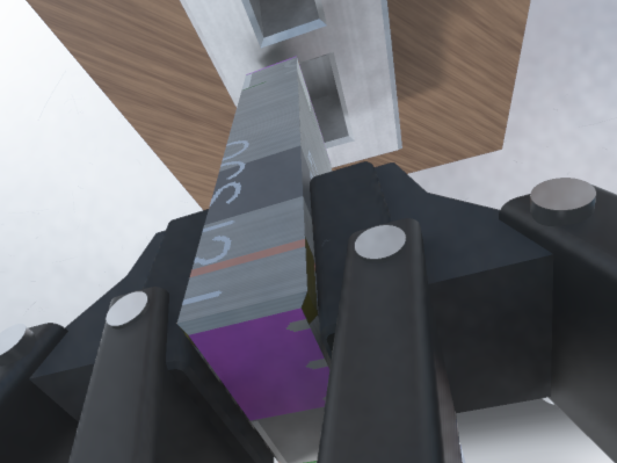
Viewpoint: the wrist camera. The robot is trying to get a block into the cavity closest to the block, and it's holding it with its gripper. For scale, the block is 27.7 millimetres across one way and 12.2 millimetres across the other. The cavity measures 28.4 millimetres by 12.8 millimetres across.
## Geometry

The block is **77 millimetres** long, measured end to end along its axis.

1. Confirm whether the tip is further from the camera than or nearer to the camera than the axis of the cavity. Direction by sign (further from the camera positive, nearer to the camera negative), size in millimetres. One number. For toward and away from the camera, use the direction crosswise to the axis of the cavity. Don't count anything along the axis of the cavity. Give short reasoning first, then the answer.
Tip at (290, 120), cavity at (316, 109)
Gap along the axis ≈ 7.6 mm
Pushed straight in, it lands at (287, 98)
Its miss has a component of 16.4 px nearer to the camera
Scale that way ≈ 3.0 px/mm
Offset = 16.4 / 3.0 = 5.5 mm
Answer: -5.5

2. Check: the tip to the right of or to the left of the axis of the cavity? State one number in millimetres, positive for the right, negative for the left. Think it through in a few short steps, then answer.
Tip at (290, 120), cavity at (316, 109)
Gap along the axis ≈ 7.6 mm
Pushed straight in, it lands at (287, 98)
Its miss has a component of 26.6 px to the left
Scale that way ≈ 3.88 px/mm
Offset = 26.6 / 3.88 = 6.9 mm
Answer: -6.9

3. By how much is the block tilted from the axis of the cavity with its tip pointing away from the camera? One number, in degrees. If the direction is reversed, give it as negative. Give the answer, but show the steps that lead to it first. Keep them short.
If it were straight, the block would be seen about 44° from end-on
It's seen about 21° from end-on
Its back end leans 44 - 21 = 23° nearer to the camera, so its tip points further from the camera
Answer: 23

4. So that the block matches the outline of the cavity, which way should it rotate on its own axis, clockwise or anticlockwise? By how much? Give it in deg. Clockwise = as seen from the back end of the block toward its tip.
clockwise, 1°

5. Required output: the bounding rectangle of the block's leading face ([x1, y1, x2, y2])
[251, 60, 326, 171]

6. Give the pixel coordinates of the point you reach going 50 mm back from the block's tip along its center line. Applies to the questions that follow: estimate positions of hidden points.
(291, 243)

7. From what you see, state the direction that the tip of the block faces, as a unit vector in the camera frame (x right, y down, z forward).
[0.01, -0.60, 0.80]

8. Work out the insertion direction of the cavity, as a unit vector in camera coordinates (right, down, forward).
[-0.09, -0.85, 0.52]
